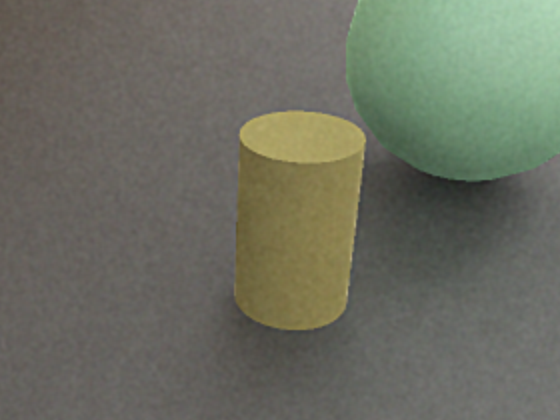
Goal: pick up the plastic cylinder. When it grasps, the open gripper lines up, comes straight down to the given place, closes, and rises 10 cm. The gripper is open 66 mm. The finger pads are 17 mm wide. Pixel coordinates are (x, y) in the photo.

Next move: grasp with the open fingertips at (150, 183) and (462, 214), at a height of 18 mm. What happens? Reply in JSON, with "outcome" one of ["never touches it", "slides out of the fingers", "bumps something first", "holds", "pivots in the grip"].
{"outcome": "holds"}
